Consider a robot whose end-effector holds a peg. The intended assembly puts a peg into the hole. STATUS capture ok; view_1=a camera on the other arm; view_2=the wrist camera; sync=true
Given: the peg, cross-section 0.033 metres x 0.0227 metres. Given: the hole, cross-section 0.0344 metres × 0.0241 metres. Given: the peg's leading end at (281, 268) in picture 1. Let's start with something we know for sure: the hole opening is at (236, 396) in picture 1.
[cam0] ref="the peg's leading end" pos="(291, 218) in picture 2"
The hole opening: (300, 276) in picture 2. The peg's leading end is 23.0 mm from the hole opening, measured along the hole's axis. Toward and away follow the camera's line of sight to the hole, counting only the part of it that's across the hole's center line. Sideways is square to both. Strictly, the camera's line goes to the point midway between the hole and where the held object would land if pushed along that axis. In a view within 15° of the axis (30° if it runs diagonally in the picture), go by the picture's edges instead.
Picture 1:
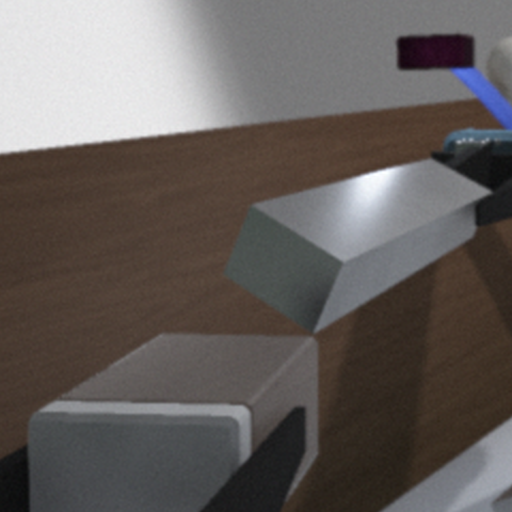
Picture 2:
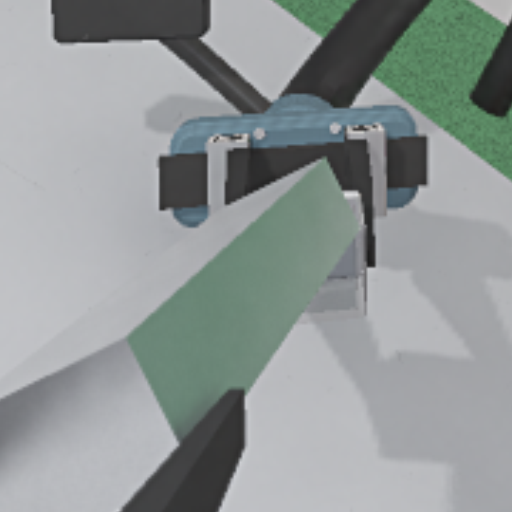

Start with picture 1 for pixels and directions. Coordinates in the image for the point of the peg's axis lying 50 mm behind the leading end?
(373, 229)
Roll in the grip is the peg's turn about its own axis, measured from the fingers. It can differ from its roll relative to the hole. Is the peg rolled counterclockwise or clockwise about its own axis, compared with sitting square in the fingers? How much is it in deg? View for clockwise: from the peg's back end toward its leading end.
Counterclockwise, 25°
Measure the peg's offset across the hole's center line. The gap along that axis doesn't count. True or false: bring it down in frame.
True
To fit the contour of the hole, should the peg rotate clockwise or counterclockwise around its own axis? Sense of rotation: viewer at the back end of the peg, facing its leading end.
Clockwise
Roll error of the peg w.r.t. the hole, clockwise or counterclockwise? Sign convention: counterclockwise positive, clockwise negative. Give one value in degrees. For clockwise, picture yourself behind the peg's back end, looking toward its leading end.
+25
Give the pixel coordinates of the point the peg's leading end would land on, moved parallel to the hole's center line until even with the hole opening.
(241, 294)
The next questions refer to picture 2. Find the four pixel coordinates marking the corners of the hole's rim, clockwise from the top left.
(241, 243), (355, 232), (357, 308), (243, 321)
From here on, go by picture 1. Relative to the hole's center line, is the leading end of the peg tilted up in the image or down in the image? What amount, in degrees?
Up, 9°
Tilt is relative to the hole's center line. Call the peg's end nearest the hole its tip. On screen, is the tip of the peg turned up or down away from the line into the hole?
up
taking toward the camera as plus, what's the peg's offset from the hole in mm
+16.6 mm
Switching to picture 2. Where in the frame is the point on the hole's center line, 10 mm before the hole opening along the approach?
(299, 288)
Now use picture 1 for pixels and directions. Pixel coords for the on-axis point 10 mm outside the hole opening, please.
(255, 378)
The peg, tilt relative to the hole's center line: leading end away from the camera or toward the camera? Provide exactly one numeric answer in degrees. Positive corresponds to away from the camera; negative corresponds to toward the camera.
+11
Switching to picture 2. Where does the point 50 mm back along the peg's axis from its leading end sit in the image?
(227, 283)
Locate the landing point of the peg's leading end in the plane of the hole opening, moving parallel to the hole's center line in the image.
(294, 196)
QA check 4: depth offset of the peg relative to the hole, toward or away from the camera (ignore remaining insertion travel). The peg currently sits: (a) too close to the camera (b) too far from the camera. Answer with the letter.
a
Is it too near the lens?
Yes
